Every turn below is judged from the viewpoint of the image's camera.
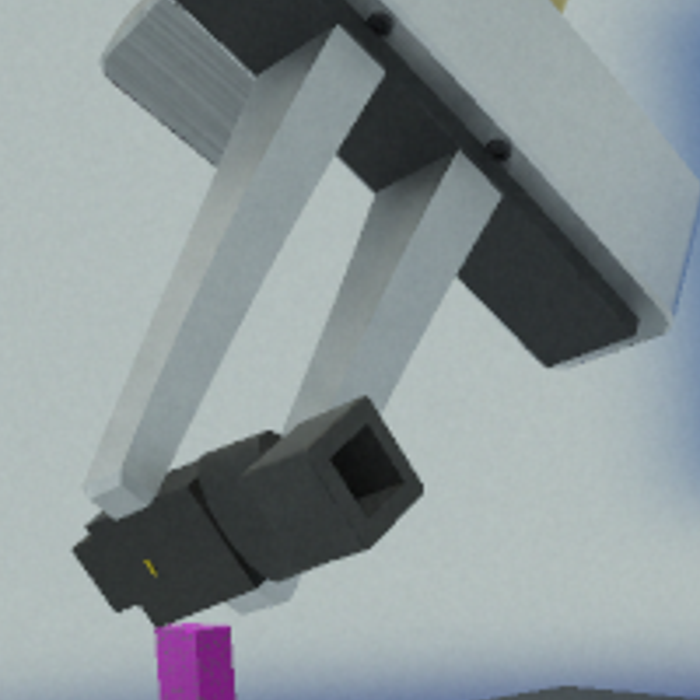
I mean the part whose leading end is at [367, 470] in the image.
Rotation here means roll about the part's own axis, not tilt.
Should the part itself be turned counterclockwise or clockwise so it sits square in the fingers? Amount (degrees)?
Counterclockwise, 21 deg
